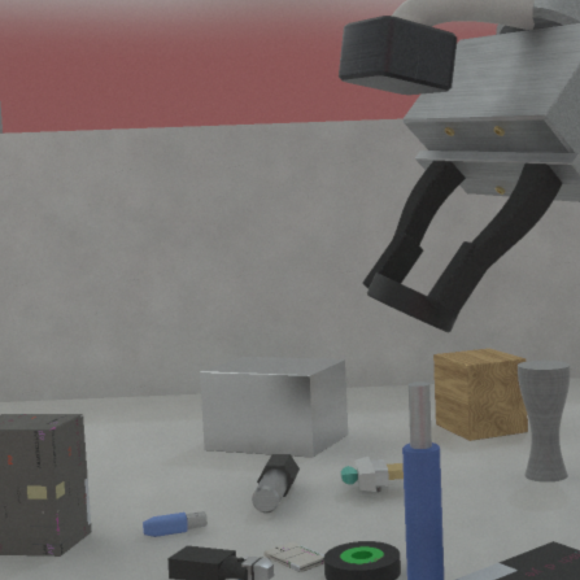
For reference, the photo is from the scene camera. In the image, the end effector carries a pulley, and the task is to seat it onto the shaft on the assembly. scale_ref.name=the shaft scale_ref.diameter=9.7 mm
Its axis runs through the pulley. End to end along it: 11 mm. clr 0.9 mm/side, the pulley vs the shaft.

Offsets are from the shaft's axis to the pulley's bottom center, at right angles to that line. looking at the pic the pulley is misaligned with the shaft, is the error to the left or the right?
to the left

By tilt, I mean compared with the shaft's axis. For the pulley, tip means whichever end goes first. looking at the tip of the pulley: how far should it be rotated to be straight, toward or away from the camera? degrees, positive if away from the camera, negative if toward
+6°

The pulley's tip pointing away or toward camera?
toward

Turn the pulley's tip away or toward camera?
away

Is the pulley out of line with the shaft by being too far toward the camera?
Yes

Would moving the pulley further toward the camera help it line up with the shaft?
No

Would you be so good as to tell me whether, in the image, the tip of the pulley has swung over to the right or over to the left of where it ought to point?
It has swung 27° over to the left.

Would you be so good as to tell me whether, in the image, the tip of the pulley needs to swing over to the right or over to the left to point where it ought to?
It needs to swing 27° over to the right.

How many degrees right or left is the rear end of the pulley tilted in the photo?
27° right.
